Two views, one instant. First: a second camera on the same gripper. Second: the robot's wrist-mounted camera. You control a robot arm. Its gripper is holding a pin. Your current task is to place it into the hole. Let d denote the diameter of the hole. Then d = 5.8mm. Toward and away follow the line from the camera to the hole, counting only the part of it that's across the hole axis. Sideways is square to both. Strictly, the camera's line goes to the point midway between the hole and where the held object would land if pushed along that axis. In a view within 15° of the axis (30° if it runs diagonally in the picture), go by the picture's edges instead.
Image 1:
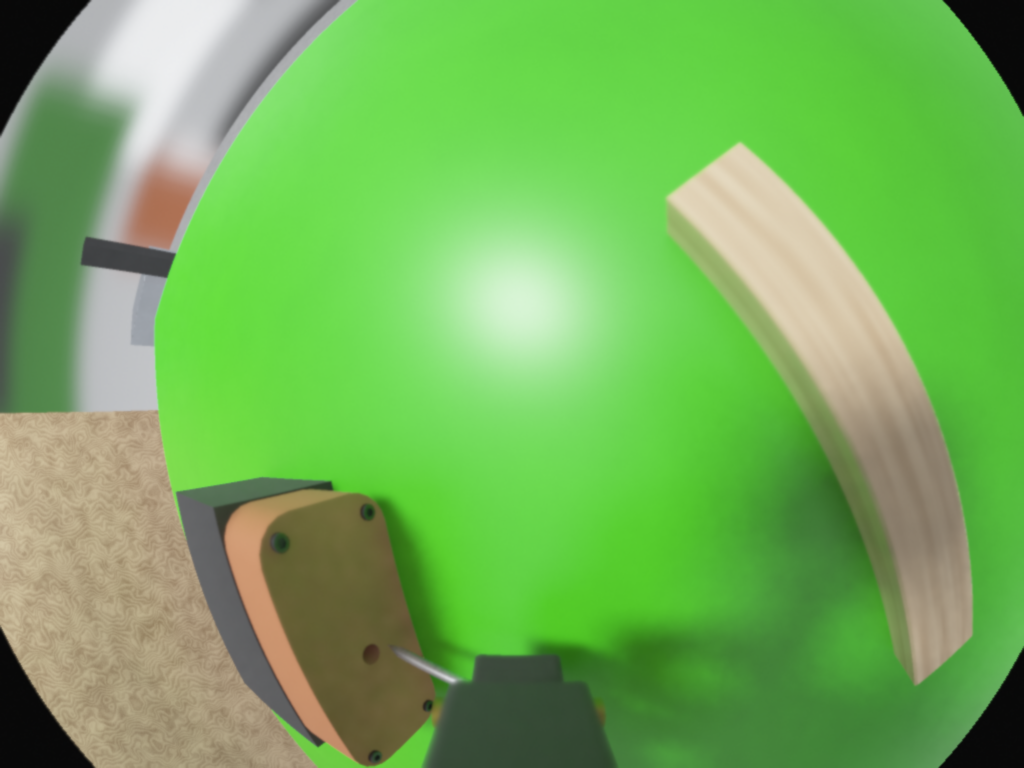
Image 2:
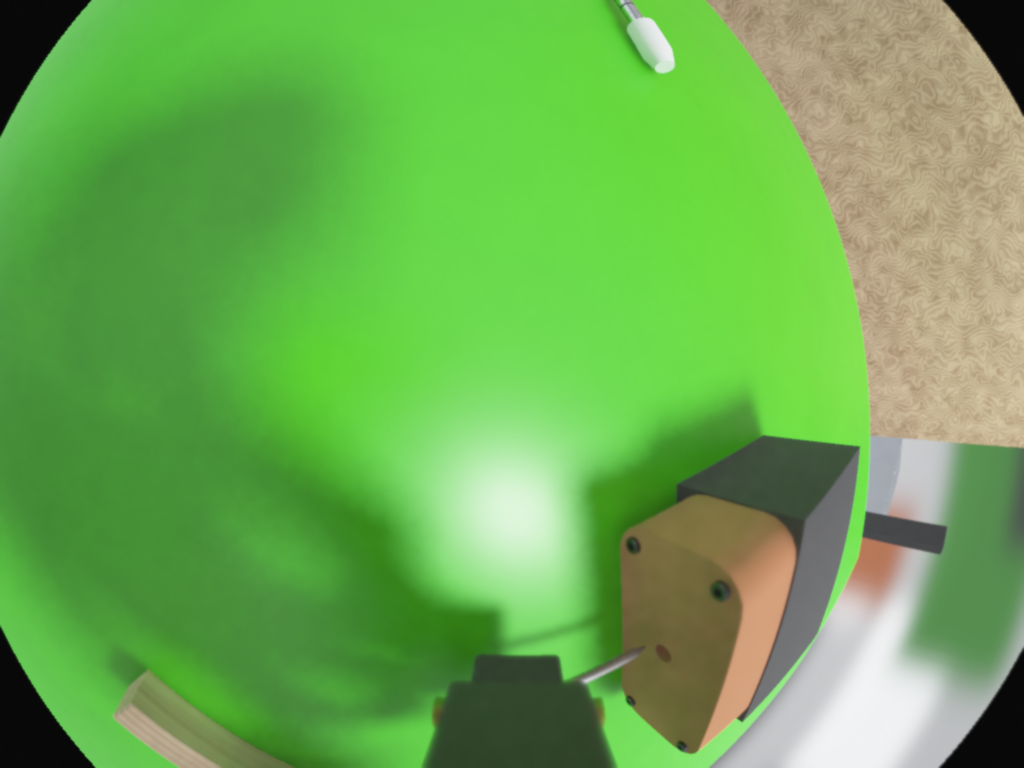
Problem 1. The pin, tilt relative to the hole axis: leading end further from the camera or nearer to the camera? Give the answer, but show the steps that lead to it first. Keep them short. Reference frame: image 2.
Leading end at [645, 646]
10 mm back along its center line: [615, 662]
If it were straight, that would be at [613, 665]
The difference has a component of 2.8 px nearer to the camera
At about 1.54 px/mm, that's 2.8 / 1.54 = 1.8 mm
Its back end leans asin(1.8 / 10) = 10° that way, so its leading end points further from the camera
=> Further

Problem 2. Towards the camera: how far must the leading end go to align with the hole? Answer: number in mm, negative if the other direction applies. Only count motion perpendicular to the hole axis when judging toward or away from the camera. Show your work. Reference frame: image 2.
Image 2: leading end at [645, 646], hole at [663, 653]
Image 1: leading end at [388, 644], hole at [371, 654]
Let g be the gap along the axis, d the offset away from image 2's camera, and s the offset downward in image 2
s ≈ -4.3 mm
In image 2 it looks 2.4 mm out along the axis: 0.89 g + 0.47 d + 0.01 s = 2.4
In image 1 it looks -4.2 mm across the axis (down is positive): -0.94 d + 0.33 s = -4.2
Solving: g = 1.2 mm, d = 3.0 mm
=> 3.0

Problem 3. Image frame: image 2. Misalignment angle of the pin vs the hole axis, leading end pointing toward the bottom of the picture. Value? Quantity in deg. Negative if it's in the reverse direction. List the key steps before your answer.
Leading end at [645, 646]
10 mm back along its center line: [615, 662]
If it were straight, that would be at [613, 665]
The difference has a component of 1.5 px toward the top of the picture
At about 3.84 px/mm, that's 1.5 / 3.84 = 0.4 mm
Its back end leans asin(0.4 / 10) = 2° that way, so its leading end points toward the bottom of the picture
=> 2

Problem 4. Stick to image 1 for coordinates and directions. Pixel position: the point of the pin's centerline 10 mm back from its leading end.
[419, 661]

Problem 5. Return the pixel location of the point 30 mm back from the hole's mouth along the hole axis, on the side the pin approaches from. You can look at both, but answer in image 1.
[479, 690]

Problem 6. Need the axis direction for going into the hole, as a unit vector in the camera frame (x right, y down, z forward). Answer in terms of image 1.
[-0.91, 0.17, 0.39]

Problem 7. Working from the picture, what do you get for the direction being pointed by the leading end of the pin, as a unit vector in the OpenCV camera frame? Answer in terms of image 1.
[-0.89, -0.01, 0.45]

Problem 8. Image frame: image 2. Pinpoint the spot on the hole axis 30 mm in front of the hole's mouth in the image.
[552, 716]

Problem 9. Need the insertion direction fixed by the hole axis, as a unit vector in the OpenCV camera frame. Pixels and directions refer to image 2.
[0.91, -0.17, 0.39]

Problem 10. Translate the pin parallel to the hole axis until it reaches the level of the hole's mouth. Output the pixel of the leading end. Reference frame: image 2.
[649, 643]

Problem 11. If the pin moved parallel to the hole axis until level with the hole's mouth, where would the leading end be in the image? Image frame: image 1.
[384, 643]

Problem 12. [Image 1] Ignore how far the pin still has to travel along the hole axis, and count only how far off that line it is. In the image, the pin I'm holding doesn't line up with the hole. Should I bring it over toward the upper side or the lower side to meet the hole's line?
lower

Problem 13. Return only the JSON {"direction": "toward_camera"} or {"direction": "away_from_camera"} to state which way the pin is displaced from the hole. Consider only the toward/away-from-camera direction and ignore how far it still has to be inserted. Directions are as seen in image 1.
{"direction": "away_from_camera"}

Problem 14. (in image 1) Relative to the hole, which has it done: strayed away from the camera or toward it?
away

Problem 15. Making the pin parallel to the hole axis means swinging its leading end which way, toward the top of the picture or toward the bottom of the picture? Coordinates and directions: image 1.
Down
